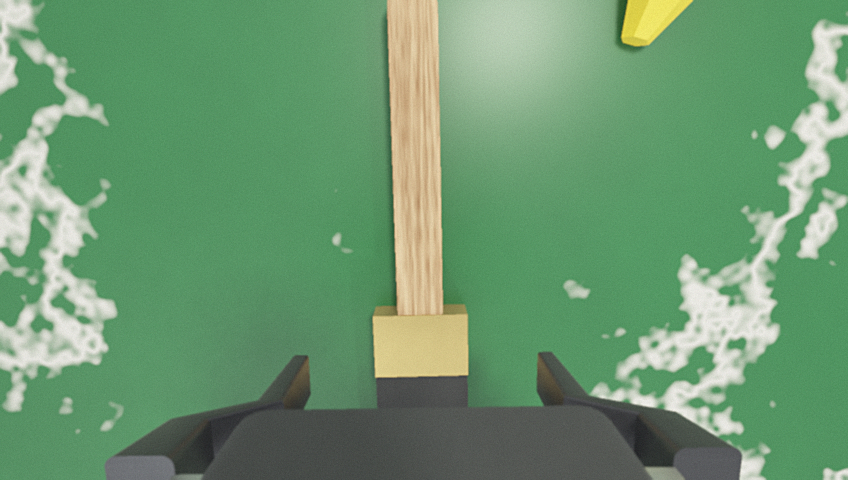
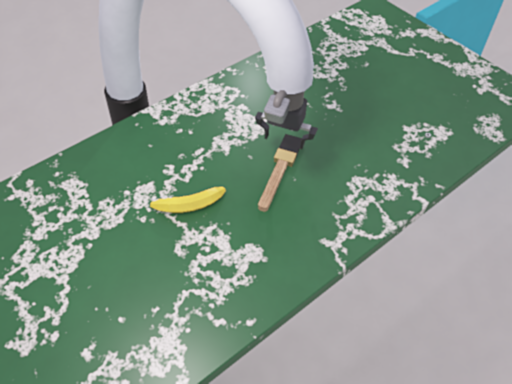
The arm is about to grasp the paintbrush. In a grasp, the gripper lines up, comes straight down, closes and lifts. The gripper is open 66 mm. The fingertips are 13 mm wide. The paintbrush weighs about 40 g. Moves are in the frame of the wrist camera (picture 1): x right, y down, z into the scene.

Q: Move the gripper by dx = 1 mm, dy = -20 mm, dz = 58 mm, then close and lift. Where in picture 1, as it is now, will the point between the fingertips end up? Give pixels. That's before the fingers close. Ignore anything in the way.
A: (425, 286)

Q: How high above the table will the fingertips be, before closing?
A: 4 mm

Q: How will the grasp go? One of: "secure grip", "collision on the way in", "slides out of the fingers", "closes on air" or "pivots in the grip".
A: secure grip
